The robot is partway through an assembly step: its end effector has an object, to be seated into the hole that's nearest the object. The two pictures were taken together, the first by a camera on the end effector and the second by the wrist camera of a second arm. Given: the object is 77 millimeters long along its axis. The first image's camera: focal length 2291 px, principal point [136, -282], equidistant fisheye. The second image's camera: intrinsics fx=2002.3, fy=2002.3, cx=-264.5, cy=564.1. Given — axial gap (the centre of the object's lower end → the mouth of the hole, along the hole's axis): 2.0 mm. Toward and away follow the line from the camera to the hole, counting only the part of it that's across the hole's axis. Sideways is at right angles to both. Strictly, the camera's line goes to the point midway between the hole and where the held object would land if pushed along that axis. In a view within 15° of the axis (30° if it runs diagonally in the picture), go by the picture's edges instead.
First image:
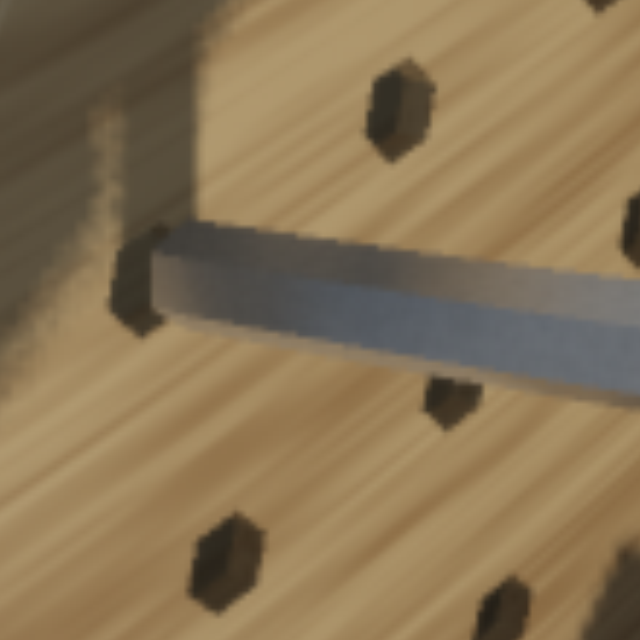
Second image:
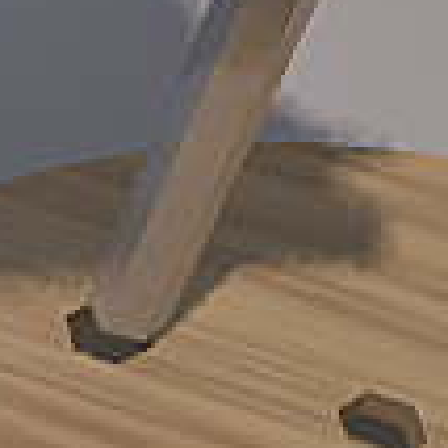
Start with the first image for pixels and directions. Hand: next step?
Tilt the object's back end 6 degrees down in the image, pivoting on its tip. Roll it 8 degrees clockwise, as seen from its back end. Shift the object 1 mm down in the image. Then push it straight in.
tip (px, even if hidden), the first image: [181, 273]
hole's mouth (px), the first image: [151, 280]
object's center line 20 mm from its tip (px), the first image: [434, 315]
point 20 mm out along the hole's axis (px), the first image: [386, 360]
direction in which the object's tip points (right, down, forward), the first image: [-0.70, 0.05, 0.72]
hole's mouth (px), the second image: [107, 331]
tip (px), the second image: [125, 314]
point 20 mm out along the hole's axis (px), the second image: [159, 160]
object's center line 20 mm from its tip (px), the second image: [204, 135]
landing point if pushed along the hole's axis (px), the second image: [120, 330]
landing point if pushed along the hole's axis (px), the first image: [160, 265]
